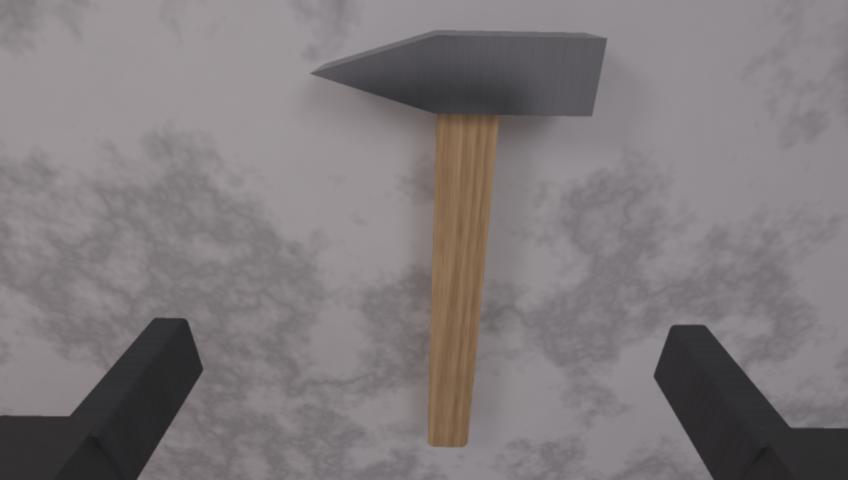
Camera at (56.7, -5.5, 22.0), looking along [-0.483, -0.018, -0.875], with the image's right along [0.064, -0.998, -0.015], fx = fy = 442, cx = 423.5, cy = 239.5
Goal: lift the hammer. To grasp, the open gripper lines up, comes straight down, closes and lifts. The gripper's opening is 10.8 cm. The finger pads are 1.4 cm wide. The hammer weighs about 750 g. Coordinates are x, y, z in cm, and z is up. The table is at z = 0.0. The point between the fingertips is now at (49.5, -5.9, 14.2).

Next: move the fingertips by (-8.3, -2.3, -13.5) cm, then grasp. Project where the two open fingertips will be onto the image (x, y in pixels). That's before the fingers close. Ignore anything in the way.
(367, 296) and (550, 298)

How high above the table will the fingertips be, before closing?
0.7 cm

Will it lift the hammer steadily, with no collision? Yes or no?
No
